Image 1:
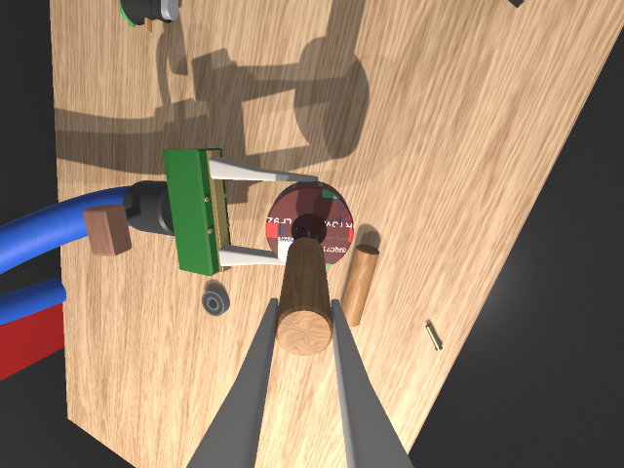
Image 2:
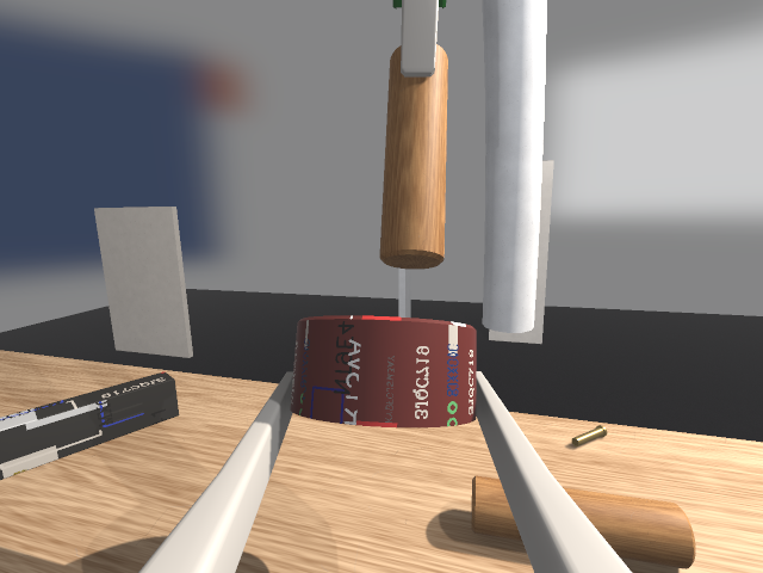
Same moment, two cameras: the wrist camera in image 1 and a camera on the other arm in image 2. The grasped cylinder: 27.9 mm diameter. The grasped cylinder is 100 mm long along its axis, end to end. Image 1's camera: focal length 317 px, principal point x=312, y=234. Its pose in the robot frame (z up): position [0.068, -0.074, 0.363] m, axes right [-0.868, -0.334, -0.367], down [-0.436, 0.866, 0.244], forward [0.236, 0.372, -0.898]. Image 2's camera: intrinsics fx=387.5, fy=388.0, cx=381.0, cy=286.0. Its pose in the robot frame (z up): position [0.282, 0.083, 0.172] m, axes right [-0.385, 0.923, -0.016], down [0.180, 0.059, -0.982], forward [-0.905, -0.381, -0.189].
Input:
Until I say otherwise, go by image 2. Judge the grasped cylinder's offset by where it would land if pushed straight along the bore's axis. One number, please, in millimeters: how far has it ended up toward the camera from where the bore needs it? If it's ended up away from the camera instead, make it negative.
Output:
+2.1 mm
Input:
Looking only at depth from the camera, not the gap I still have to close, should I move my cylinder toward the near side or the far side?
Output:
Toward the far side.
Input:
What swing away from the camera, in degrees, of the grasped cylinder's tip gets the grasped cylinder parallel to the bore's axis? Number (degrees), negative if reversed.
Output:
1.0
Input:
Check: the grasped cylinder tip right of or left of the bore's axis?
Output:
right
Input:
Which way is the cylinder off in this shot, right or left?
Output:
It's off to the right.
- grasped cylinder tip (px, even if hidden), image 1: x=305, y=253
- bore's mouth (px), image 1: x=309, y=230
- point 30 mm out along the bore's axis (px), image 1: x=308, y=242
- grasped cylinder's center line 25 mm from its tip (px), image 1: x=305, y=267
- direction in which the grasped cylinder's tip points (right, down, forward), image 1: [-0.01, -0.31, 0.95]
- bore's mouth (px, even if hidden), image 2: x=386, y=324
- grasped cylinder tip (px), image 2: x=411, y=262
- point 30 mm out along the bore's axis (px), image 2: x=389, y=256
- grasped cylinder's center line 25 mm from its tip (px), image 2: x=413, y=207
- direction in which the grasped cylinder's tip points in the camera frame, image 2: [-0.05, 0.98, -0.19]
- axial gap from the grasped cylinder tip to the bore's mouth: 27.1 mm
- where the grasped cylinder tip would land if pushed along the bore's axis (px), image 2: x=409, y=325
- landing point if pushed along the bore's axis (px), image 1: x=306, y=241
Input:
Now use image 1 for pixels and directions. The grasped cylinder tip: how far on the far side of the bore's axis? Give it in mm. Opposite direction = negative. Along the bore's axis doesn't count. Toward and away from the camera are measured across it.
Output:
10.0
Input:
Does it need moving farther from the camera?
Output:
No.
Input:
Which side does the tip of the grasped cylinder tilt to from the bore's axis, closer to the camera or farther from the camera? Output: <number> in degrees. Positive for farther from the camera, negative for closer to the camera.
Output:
-0.2
